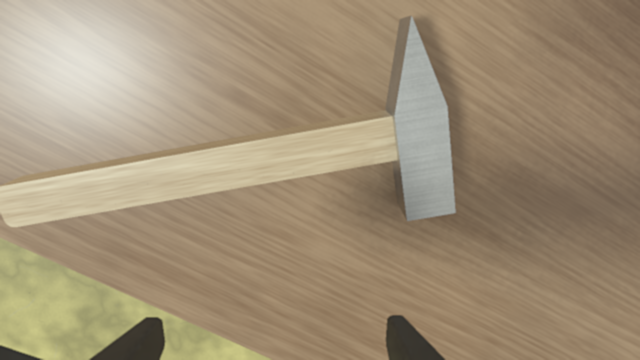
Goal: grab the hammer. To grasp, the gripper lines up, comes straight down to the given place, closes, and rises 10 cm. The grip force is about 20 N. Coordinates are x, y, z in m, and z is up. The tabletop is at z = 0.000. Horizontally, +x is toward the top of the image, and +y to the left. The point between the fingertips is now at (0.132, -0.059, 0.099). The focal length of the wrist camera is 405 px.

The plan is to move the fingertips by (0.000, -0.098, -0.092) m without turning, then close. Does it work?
No.

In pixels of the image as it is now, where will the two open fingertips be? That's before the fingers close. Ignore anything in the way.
(422, 207) and (546, 207)

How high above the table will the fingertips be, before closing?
0.007 m
